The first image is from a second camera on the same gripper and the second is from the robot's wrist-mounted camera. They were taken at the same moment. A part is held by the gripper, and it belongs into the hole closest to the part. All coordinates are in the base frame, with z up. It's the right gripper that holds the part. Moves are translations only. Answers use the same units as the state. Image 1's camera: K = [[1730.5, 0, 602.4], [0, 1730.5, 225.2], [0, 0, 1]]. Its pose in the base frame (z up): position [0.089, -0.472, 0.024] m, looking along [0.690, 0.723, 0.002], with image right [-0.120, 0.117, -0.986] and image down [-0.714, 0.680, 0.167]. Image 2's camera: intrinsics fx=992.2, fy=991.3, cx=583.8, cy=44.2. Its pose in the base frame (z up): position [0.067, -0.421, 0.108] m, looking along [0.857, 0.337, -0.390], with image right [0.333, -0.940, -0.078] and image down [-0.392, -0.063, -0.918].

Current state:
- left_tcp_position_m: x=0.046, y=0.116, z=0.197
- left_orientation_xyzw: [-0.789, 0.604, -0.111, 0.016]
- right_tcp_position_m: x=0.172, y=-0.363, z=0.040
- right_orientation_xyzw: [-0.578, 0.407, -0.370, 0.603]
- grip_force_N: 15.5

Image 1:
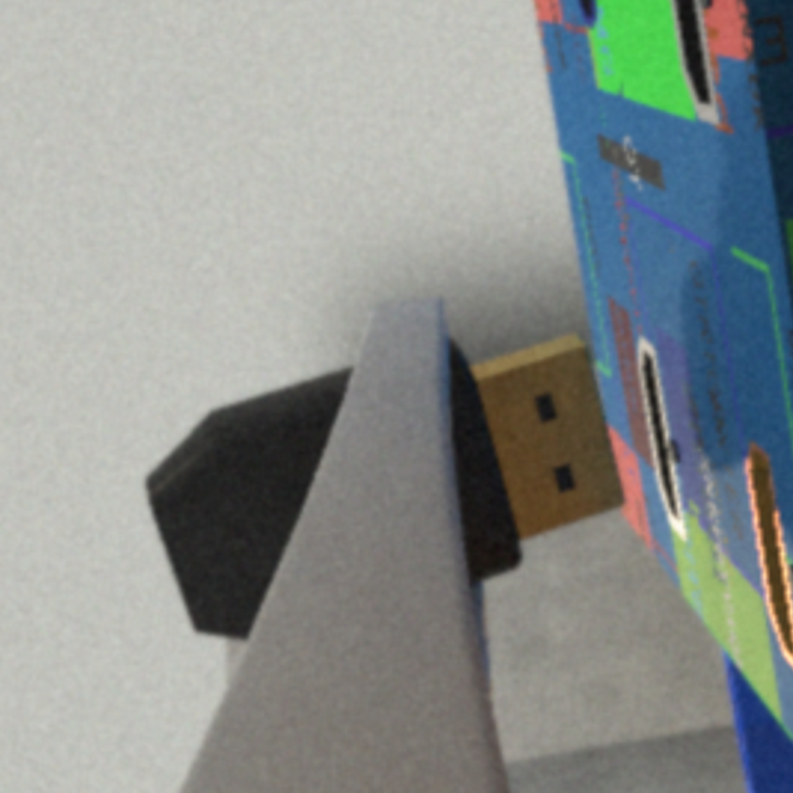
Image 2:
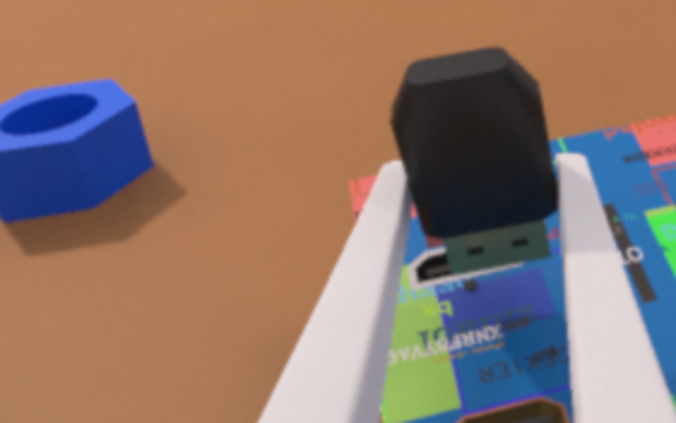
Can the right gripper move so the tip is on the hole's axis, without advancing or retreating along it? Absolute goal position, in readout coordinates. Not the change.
x=0.174, y=-0.356, z=0.041
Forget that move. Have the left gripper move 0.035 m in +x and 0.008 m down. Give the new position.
x=0.081, y=0.116, z=0.189
